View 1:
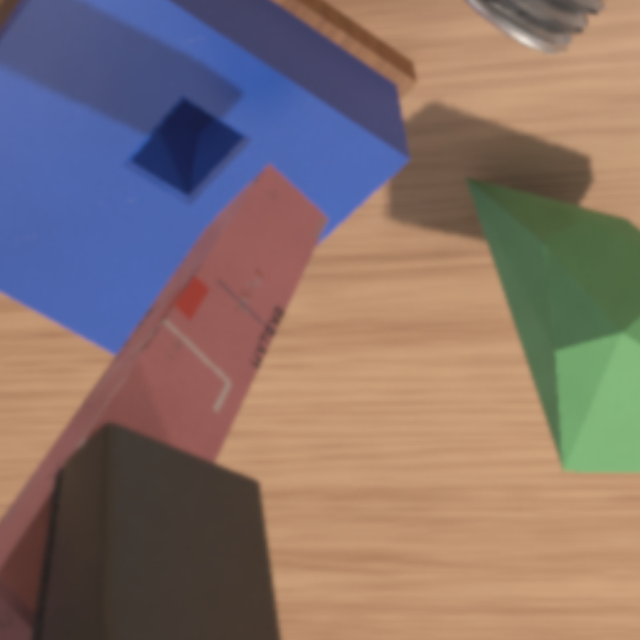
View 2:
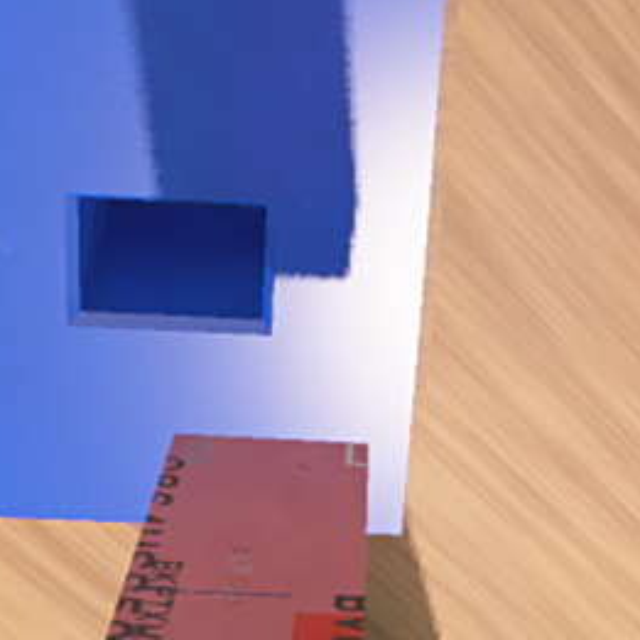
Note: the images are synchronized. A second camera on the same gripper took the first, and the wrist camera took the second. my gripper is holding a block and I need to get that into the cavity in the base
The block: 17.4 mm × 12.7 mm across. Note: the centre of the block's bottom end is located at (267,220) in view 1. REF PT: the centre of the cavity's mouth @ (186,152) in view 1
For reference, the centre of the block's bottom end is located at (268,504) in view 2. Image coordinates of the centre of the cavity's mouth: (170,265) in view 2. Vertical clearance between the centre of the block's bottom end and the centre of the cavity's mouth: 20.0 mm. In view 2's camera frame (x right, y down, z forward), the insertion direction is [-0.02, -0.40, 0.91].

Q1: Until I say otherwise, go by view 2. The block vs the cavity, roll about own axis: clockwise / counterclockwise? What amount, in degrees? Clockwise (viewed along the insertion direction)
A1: 0 degrees

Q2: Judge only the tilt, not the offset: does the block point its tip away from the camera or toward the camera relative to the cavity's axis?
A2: Away

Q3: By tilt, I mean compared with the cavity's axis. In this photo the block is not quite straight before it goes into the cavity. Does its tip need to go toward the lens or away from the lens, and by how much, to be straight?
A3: Toward the lens, 19°
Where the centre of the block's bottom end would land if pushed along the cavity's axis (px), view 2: (283,362)
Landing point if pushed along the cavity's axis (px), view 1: (270,144)
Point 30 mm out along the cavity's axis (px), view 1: (164,274)
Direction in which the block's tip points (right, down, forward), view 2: [-0.04, -0.08, 1.00]
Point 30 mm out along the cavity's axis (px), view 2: (123,480)

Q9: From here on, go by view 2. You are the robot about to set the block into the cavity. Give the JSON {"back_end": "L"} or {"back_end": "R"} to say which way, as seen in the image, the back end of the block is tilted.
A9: {"back_end": "L"}

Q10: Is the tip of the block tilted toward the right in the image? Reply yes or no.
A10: yes
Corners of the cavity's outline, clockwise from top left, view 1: (183,101), (244,140), (187,200), (128,164)
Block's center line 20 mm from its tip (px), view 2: (250,611)

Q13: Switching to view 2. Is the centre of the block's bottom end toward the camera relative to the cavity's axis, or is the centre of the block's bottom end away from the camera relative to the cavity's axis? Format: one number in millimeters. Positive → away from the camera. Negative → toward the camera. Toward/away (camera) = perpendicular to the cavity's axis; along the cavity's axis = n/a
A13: 9.7

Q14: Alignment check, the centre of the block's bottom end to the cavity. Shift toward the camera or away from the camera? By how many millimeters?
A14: Toward, 9.7 mm
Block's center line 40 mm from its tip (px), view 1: (170,385)

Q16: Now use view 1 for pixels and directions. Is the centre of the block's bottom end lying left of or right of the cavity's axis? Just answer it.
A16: Right

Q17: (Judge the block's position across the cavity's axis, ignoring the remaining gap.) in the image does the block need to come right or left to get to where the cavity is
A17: left
